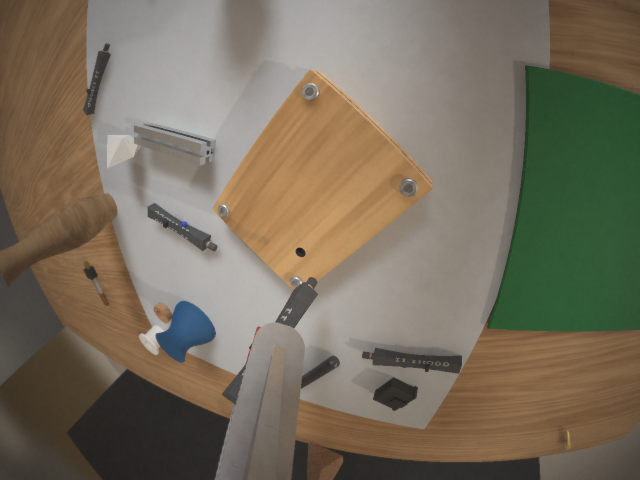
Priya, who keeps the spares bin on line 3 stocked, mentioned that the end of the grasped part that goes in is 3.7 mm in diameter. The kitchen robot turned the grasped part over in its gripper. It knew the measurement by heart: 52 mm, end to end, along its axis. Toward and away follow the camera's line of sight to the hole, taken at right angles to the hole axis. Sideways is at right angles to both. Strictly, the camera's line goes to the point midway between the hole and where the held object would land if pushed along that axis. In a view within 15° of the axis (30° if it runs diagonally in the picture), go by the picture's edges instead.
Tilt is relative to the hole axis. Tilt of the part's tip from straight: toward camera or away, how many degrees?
Toward, 7°

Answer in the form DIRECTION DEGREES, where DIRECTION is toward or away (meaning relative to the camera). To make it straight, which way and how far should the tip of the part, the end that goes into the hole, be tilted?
away 7

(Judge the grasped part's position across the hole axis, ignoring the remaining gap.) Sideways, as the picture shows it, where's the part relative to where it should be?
Too far right

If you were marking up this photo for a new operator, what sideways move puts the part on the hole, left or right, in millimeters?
Left, 10.3 mm

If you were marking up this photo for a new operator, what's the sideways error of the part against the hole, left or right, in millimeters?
Right, 10.3 mm
